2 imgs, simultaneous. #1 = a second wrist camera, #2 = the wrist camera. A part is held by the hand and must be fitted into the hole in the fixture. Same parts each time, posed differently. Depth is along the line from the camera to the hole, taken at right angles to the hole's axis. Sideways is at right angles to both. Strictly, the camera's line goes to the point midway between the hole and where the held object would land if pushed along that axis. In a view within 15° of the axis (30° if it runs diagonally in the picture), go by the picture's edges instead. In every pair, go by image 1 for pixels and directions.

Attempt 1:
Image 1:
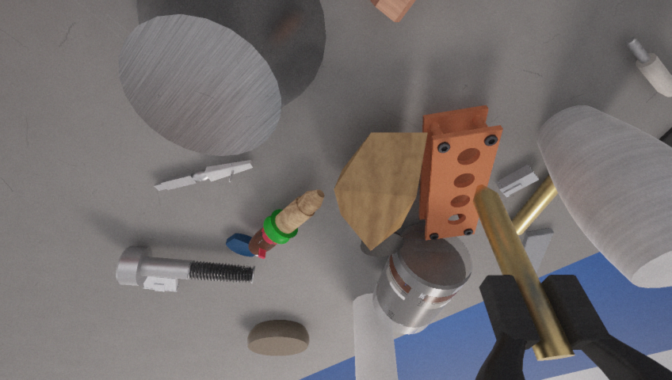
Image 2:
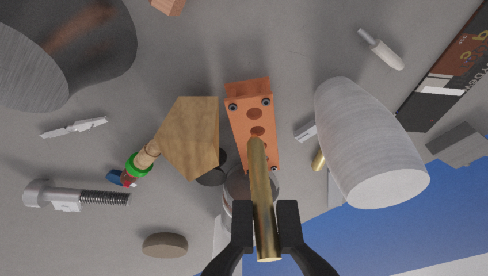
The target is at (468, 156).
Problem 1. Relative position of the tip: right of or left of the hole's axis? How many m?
Left, 0.0017 m

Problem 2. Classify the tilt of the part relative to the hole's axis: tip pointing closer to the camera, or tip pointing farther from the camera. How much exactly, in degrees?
Closer, 7.2°

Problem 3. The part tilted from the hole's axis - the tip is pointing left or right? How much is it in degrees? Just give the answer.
Right, 2.6°

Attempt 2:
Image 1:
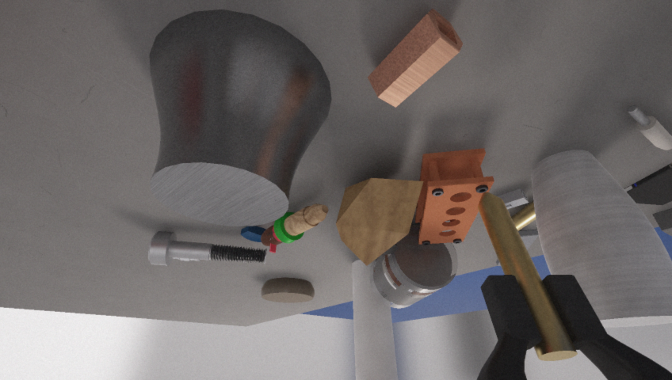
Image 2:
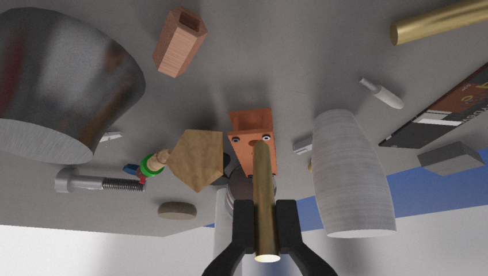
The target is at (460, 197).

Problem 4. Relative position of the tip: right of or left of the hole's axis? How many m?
Right, 0.0127 m

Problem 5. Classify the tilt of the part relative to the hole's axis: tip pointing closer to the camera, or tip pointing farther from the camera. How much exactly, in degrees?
Farther, 11.8°

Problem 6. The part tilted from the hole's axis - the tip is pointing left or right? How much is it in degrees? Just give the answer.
Left, 5.7°

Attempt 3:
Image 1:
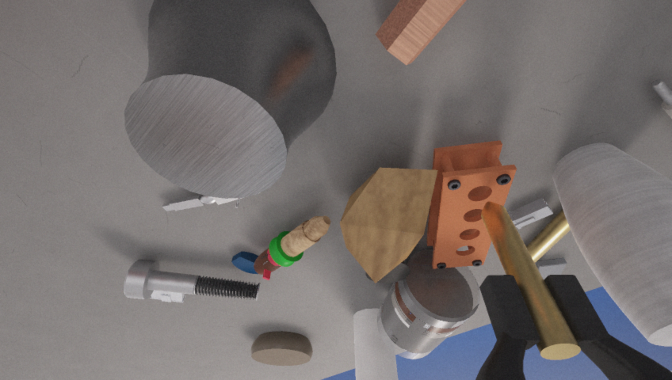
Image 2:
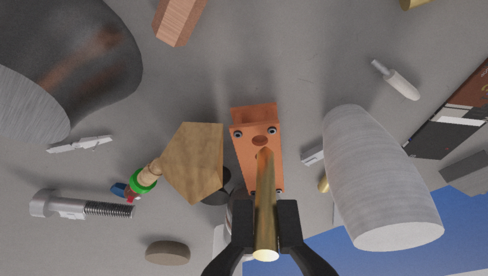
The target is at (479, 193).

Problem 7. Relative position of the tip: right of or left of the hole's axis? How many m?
Right, 0.0021 m

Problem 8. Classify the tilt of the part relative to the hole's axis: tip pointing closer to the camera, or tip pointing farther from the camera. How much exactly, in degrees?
Farther, 8.8°

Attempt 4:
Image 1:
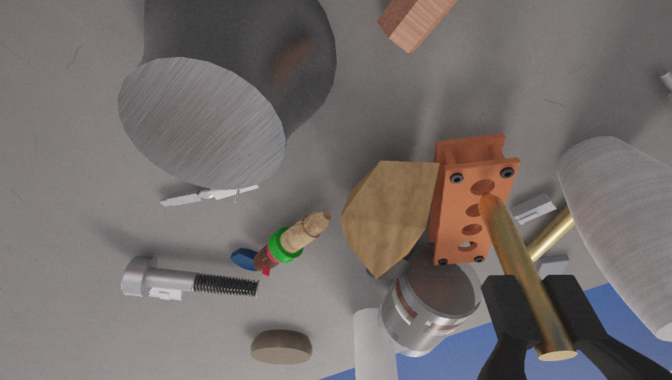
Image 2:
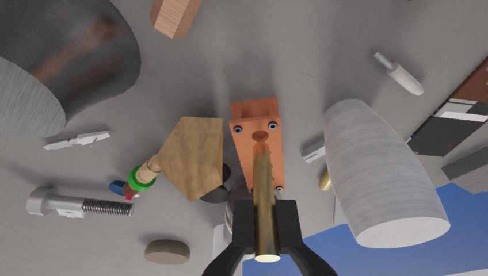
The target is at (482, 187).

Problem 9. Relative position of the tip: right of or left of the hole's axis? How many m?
0.0000 m

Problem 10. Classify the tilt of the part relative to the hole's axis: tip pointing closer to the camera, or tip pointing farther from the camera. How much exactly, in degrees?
0.0°

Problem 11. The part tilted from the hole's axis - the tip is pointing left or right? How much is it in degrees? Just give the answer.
0.0°

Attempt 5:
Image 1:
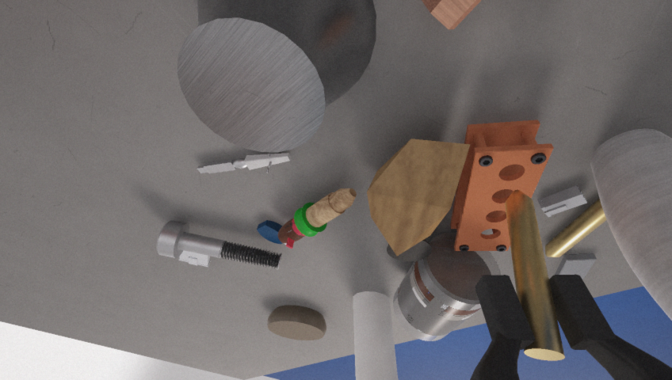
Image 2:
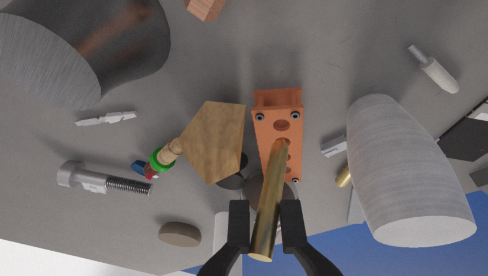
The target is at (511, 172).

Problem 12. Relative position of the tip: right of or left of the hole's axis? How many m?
Left, 0.0009 m

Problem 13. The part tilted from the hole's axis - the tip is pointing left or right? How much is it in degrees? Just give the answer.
Right, 7.7°

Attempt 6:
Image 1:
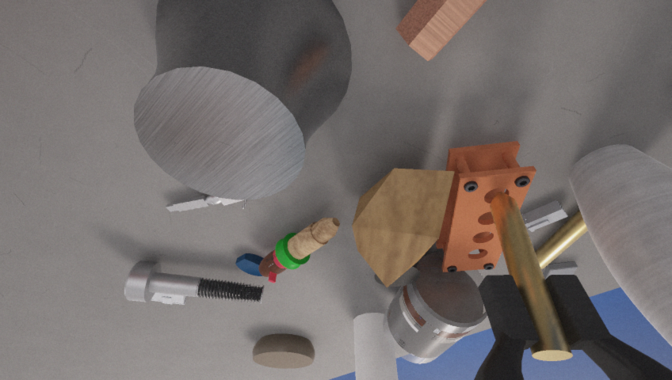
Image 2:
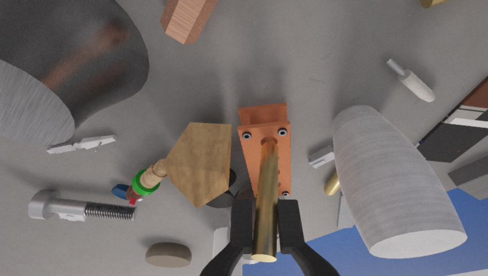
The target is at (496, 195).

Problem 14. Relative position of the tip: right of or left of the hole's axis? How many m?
Right, 0.0017 m

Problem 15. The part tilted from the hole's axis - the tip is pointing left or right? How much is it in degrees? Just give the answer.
Right, 5.7°
